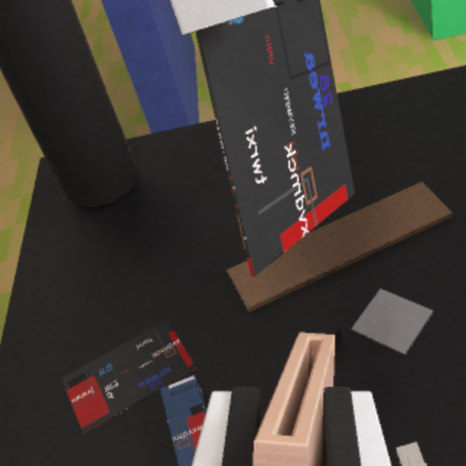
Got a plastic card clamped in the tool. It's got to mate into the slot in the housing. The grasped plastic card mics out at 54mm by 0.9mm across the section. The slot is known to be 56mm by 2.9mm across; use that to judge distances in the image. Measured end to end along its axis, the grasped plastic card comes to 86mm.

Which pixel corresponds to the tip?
(309,230)

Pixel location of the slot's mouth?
(302,377)

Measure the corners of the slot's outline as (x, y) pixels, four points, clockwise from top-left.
(309,336), (320,337), (291,434), (275,433)

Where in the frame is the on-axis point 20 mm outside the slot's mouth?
(304,290)

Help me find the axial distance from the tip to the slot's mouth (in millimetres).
31

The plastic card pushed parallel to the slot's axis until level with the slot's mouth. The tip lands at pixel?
(305,354)

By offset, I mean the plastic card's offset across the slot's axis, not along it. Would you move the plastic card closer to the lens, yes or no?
Yes

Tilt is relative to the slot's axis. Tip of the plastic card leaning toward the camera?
No

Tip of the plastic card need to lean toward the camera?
Yes

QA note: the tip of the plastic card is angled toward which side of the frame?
Right

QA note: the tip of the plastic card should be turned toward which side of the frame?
Left

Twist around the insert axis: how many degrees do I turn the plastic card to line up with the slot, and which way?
21°, counterclockwise

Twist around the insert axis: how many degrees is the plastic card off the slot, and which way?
21°, clockwise
